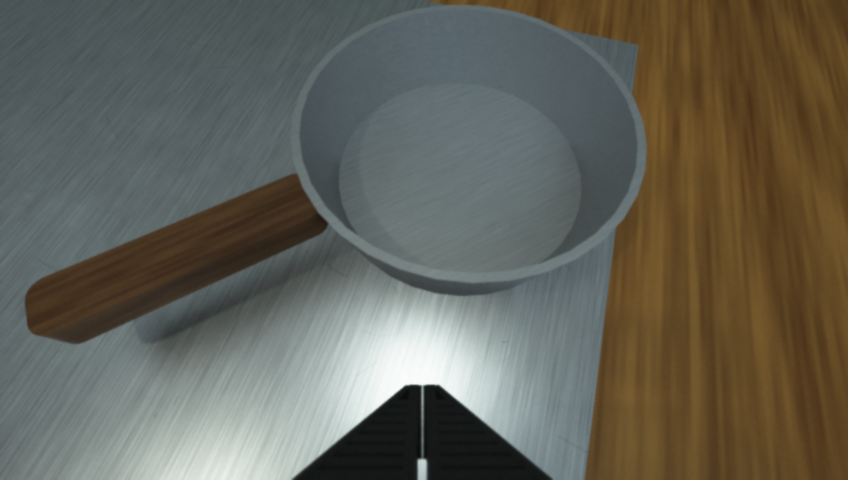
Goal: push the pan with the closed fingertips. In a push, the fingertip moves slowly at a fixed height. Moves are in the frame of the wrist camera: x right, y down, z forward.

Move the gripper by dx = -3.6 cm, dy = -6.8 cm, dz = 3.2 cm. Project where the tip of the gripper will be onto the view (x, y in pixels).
[328, 192]

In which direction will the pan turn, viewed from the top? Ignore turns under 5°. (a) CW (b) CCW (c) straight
a

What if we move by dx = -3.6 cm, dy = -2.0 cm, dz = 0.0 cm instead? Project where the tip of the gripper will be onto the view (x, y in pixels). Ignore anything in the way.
[305, 336]

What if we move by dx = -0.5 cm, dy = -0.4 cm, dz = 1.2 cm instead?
[408, 374]

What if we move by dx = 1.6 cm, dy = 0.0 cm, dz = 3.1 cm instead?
[464, 368]

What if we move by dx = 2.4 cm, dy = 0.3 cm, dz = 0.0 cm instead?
[499, 412]
